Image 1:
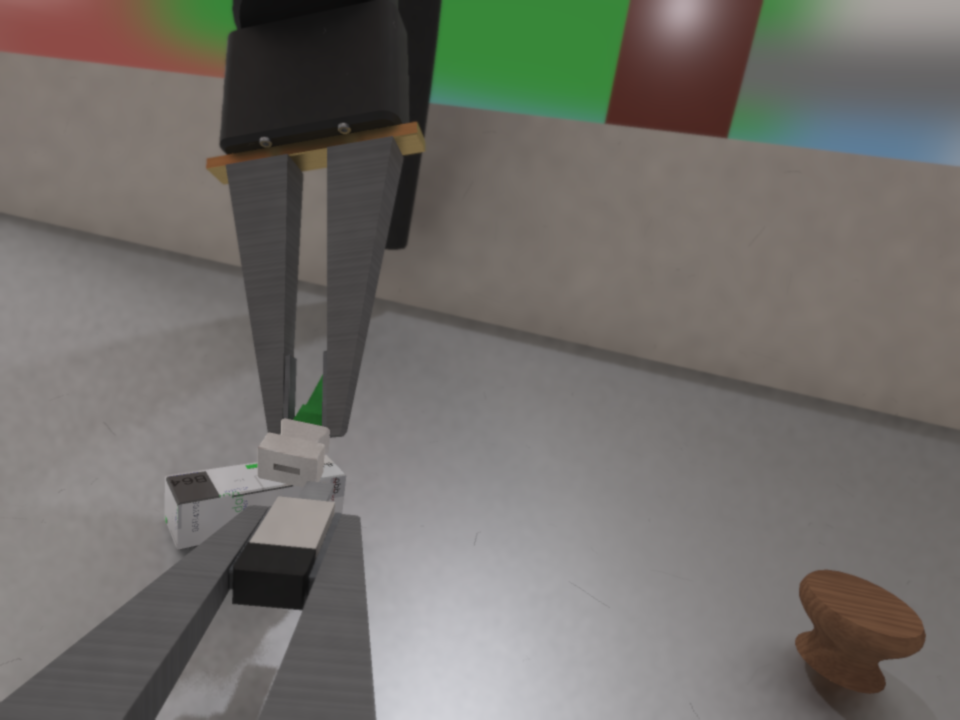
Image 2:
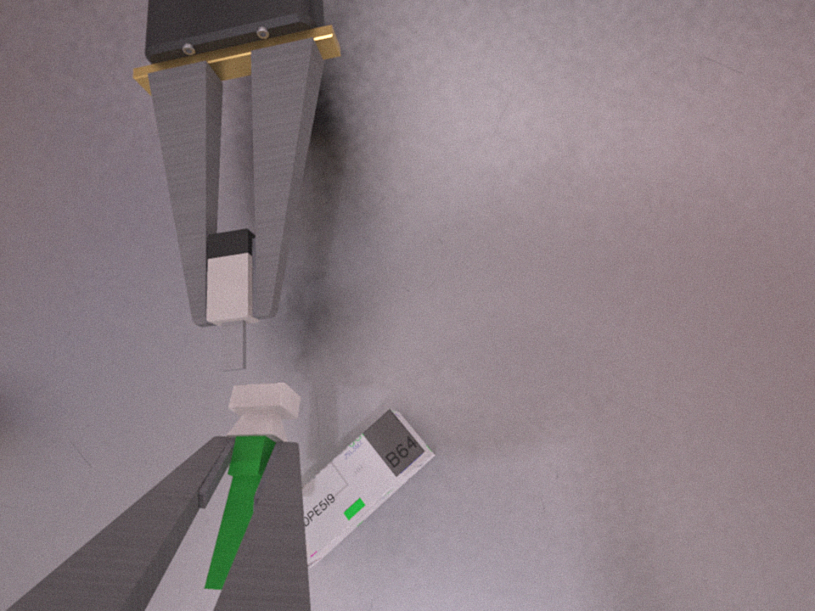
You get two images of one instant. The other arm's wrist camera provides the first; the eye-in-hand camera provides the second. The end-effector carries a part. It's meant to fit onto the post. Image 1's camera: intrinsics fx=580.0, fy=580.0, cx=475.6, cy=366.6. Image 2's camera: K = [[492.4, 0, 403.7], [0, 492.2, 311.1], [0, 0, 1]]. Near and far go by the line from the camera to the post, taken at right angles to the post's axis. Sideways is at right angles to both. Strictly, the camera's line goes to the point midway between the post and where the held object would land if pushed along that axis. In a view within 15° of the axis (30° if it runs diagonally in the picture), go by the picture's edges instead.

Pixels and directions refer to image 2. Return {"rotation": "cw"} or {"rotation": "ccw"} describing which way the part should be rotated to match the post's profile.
{"rotation": "cw"}
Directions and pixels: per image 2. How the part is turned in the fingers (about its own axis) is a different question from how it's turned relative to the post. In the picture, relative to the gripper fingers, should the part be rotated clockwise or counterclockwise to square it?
It should be rotated clockwise.
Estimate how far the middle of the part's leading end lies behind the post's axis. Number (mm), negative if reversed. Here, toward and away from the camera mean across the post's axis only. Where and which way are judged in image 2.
-5.8
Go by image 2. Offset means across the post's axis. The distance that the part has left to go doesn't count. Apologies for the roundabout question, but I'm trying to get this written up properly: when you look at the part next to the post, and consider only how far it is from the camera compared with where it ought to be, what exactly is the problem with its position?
It's too close to the camera
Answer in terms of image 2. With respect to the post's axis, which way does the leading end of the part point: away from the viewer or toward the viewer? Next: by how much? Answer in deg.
away, 13 deg
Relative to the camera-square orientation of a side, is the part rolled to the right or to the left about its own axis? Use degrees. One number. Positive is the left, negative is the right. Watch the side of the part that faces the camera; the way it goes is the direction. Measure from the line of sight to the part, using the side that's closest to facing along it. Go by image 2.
31
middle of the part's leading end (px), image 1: (286, 469)
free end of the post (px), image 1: (320, 485)
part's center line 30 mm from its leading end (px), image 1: (316, 417)
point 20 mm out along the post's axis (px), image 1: (333, 460)
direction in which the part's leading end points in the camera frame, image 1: [-0.09, 0.50, -0.86]
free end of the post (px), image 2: (233, 370)
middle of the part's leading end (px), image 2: (267, 391)
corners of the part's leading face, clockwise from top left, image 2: (232, 385), (285, 382), (301, 397), (252, 399)
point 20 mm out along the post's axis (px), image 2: (233, 425)
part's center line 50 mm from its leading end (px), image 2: (236, 545)
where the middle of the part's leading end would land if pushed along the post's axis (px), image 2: (267, 365)
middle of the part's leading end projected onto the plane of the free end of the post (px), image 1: (278, 481)
